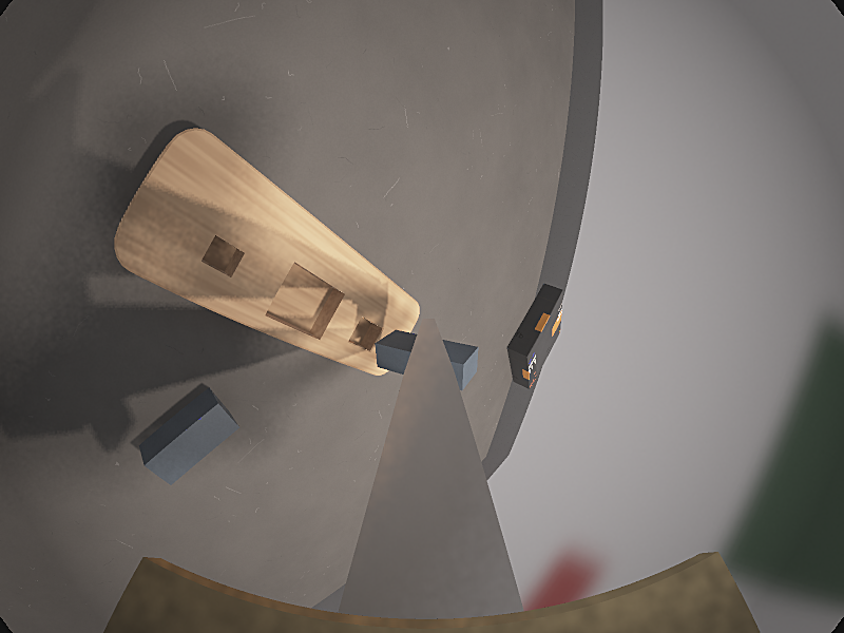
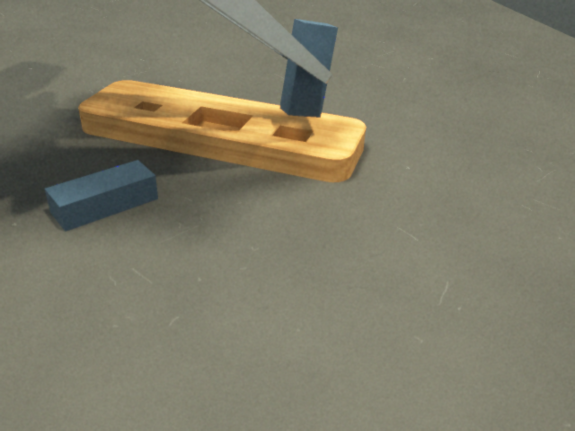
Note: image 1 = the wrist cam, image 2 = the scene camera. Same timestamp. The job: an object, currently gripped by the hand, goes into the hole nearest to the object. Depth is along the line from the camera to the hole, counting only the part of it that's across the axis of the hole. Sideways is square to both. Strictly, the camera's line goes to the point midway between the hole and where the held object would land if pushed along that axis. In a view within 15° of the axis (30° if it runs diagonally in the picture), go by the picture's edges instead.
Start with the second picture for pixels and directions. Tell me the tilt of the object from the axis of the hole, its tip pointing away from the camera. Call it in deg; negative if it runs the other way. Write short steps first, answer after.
If it were straight, the object would be seen about 65° from end-on
It's seen about 77° from end-on
Its back end leans 77 - 65 = 12° away from the camera, so its tip points toward the camera
=> -12
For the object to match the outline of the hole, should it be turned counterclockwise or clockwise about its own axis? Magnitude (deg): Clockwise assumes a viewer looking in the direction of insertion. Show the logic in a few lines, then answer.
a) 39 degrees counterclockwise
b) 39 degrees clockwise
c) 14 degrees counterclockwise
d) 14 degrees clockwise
Across its tip, its midline runs from [283, 111] to [315, 114]
Matched to the hole, that would run from [283, 108] to [316, 116]
So it's rolled about 39° counterclockwise
=> b
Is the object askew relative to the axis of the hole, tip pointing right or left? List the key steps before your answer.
Tip at [299, 112]
30 mm back along its center line: [312, 44]
If it were straight, that would be at [302, 46]
The difference has a component of 9.4 px right
At about 2.39 px/mm, that's 9.4 / 2.39 = 3.9 mm
Its back end leans asin(3.9 / 30) = 7° that way, so its tip points left
=> Left
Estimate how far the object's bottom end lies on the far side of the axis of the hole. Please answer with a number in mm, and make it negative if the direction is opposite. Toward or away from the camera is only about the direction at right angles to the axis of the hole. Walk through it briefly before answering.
The second picture: tip at [299, 112], hole at [292, 132]
The first picture: tip at [386, 347], hole at [366, 335]
Let g be the gap along the axis, d the offset away from the second picture's camera, and s the offset to the right in the second picture
s ≈ 2.9 mm
In the second picture it looks 8.8 mm out along the axis: 0.89 g + 0.45 d = 8.8
In the first picture it looks 0.5 mm across the axis (down is positive): -0.95 d - 0.33 s = 0.5
Solving: g = 10.7 mm, d = -1.5 mm
=> -1.5
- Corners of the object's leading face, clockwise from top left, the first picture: [374, 343], [395, 329], [396, 352], [377, 367]
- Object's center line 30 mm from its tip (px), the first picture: [450, 363]
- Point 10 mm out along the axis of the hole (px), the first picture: [382, 344]
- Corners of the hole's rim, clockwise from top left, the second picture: [280, 124], [313, 130], [305, 141], [271, 135]
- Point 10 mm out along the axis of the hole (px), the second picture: [293, 112]
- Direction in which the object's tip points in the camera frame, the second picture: [-0.17, 0.91, 0.39]
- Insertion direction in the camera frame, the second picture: [-0.04, 0.82, 0.57]
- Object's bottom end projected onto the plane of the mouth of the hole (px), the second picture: [299, 134]
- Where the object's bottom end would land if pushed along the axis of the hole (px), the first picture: [370, 338]
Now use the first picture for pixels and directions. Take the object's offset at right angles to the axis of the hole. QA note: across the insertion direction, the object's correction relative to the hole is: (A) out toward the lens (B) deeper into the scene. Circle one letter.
A
